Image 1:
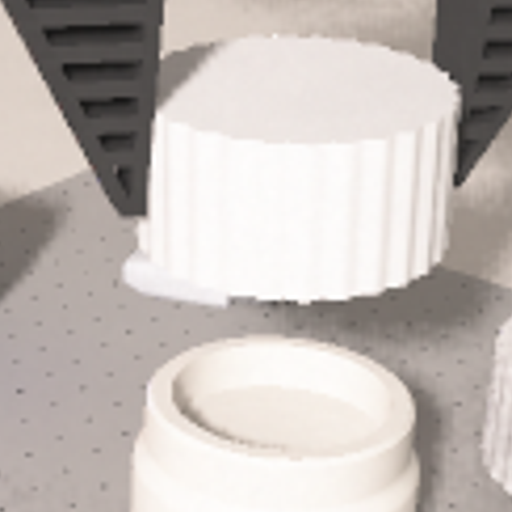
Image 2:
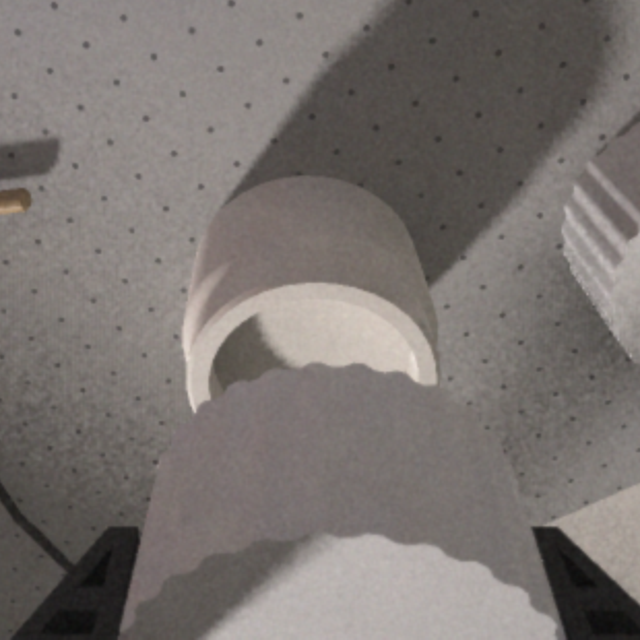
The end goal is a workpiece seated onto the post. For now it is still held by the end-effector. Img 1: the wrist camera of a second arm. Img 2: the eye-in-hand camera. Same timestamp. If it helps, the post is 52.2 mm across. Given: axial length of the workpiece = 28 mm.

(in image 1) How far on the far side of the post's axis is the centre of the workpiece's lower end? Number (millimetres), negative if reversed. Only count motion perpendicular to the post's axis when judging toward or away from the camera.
4

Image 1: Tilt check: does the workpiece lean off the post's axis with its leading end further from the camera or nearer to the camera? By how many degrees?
Further, 1°
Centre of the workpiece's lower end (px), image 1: (292, 232)
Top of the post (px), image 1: (281, 394)
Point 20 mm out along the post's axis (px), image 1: (288, 299)
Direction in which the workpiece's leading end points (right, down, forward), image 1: [-0.03, 0.87, 0.50]
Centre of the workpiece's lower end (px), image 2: (333, 504)
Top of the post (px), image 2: (313, 386)
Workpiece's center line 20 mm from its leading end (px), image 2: (337, 628)
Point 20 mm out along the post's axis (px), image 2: (319, 464)
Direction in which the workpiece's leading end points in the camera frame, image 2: [0.05, -0.40, 0.91]
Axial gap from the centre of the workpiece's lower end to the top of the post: 32 mm
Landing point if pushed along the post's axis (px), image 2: (321, 371)
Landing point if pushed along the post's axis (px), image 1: (281, 384)
